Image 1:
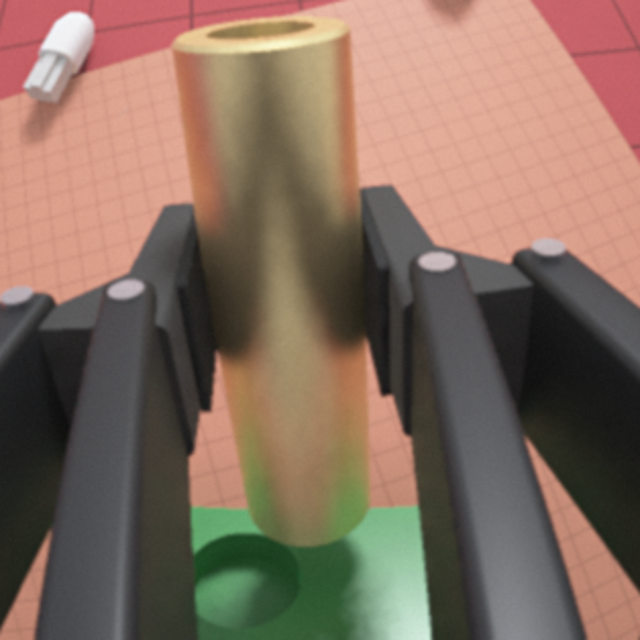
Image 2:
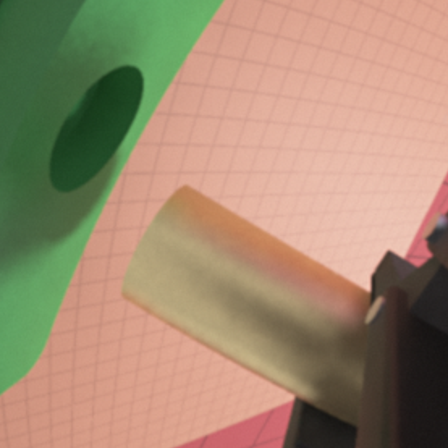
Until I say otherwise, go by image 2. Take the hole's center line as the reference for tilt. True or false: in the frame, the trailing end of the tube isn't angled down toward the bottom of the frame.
True
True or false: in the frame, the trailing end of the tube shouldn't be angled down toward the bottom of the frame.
False
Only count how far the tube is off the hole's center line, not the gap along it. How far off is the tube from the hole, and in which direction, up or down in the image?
11 mm down
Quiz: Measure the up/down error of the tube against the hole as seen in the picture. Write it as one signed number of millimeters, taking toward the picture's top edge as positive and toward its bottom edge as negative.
-11 mm
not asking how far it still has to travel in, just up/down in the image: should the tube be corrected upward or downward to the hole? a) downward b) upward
b
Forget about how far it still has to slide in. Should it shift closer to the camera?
Yes
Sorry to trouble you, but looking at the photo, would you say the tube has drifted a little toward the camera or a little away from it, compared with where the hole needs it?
away
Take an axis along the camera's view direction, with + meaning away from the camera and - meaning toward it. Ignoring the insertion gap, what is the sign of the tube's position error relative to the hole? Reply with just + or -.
+
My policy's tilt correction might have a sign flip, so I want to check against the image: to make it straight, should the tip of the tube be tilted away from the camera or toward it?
The tip should be tilted away from the camera.
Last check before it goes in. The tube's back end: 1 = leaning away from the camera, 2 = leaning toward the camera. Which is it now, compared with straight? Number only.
1
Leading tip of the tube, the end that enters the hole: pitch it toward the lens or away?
Away
